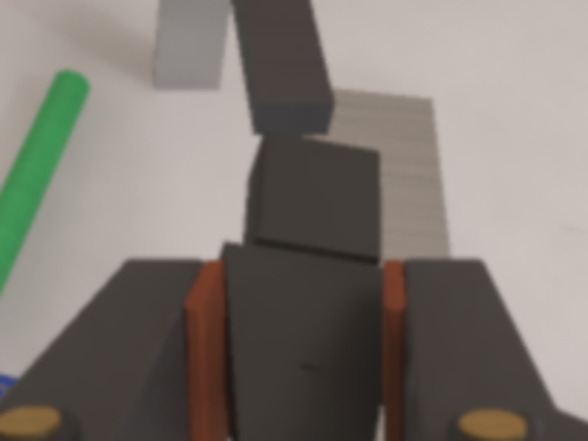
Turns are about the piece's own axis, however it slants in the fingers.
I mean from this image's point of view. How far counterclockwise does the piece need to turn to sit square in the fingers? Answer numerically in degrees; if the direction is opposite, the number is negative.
17
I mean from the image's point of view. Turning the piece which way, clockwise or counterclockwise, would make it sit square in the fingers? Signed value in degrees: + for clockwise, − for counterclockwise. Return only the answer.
-17
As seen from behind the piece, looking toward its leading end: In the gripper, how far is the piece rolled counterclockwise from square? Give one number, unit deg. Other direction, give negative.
-17
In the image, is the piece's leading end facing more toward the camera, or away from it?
Away
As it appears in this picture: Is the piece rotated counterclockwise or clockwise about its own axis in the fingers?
Clockwise
